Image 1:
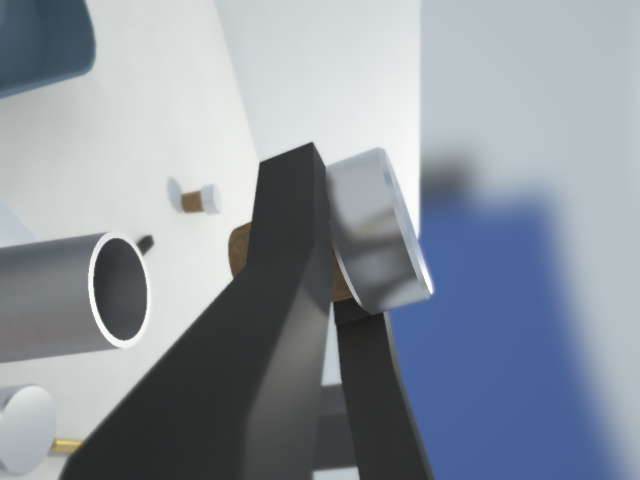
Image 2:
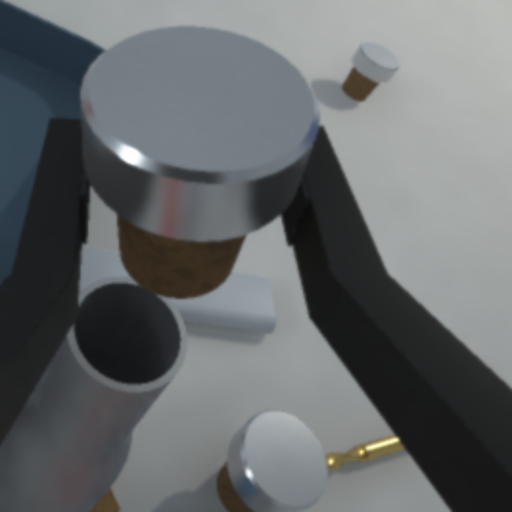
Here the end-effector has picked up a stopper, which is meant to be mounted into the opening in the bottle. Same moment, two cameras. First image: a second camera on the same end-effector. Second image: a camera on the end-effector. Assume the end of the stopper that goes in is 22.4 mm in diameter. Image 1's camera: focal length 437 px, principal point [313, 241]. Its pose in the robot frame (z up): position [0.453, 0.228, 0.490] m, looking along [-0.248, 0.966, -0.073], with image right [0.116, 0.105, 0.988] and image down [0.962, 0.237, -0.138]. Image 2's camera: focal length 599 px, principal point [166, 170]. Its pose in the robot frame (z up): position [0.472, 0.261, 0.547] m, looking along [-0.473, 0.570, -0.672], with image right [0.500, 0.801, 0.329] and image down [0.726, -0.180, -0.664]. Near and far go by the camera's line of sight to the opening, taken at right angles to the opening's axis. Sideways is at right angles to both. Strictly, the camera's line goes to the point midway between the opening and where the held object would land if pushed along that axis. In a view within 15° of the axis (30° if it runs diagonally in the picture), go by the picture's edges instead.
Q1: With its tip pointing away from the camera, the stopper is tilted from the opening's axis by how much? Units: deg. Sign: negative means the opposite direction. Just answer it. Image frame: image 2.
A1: 7
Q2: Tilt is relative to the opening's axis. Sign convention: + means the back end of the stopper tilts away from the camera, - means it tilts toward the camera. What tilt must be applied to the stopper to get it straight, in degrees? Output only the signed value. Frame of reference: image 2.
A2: +7
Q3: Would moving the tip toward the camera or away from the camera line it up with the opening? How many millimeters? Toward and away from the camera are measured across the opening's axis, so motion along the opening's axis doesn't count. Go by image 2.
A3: 0.0 mm
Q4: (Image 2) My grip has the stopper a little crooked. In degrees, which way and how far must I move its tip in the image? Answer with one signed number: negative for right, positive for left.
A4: 13°
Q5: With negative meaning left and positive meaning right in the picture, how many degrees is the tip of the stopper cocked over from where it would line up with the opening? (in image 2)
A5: 13°
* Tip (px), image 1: [252, 271]
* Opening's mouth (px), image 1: [123, 288]
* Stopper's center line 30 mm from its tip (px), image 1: [385, 228]
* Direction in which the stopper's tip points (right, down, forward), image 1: [-0.92, 0.30, 0.26]
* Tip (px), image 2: [177, 248]
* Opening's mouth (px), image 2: [128, 330]
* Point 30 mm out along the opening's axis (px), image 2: [179, 245]
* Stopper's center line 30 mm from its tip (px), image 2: [197, 116]
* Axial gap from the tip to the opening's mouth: 29.2 mm
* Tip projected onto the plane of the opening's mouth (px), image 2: [128, 330]
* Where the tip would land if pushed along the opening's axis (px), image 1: [123, 288]
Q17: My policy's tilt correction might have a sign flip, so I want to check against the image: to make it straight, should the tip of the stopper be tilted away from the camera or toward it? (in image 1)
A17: The tip should be tilted toward the camera.
